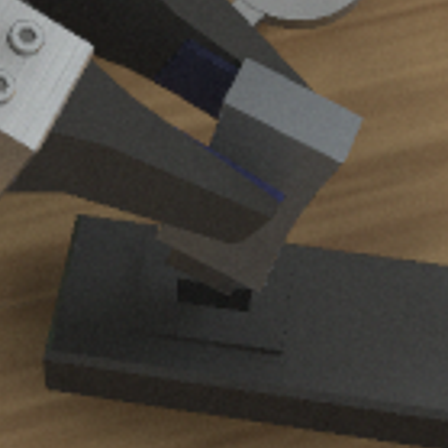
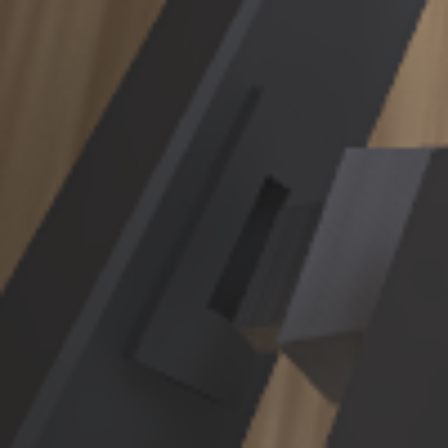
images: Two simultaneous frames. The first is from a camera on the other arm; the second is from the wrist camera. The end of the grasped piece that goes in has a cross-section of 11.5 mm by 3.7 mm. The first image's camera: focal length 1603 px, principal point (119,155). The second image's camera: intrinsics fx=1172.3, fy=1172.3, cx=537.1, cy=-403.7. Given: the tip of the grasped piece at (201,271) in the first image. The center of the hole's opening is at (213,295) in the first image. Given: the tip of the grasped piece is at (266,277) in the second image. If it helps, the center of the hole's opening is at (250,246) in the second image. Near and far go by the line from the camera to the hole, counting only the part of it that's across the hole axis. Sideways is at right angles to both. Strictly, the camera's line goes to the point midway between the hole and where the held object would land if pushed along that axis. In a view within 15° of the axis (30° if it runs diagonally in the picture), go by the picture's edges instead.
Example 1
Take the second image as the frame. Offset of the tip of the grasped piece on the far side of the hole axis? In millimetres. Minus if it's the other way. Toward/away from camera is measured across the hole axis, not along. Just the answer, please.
-1.6
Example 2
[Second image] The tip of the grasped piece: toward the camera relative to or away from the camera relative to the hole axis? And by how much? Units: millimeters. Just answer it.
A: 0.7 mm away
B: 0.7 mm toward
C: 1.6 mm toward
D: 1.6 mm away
C
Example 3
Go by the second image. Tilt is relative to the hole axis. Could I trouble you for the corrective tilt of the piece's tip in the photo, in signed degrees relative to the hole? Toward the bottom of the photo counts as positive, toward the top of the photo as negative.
-17°
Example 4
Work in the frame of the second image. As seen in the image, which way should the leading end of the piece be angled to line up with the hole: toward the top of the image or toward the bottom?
top
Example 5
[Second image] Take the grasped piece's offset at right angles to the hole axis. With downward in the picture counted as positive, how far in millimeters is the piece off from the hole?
+2.0 mm
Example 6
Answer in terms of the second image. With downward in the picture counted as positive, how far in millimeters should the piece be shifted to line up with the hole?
-2.0 mm
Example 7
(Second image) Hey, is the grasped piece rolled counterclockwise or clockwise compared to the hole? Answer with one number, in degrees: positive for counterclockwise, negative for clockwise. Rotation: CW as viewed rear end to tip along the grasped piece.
-13
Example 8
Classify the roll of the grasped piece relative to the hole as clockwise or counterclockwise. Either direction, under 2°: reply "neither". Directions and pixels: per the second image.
Clockwise
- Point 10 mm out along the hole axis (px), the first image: (214,261)
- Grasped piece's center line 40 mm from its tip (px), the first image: (288,119)
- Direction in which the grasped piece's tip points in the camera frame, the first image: [-0.27, 0.58, 0.77]
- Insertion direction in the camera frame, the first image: [0.02, 0.59, 0.81]
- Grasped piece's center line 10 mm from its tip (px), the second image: (354,268)
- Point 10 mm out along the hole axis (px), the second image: (328,271)
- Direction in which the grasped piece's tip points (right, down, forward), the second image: [-0.88, 0.30, 0.36]
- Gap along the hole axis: 4.5 mm
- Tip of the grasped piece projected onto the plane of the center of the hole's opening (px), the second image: (232,266)
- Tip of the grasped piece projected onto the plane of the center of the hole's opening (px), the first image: (200,286)
